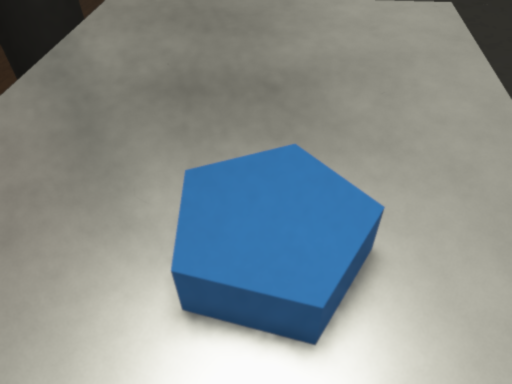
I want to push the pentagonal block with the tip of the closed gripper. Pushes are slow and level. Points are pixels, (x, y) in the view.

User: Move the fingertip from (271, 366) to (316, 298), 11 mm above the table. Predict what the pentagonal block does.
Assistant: It slides, and turns counterclockwise by about 20° (seen from above).
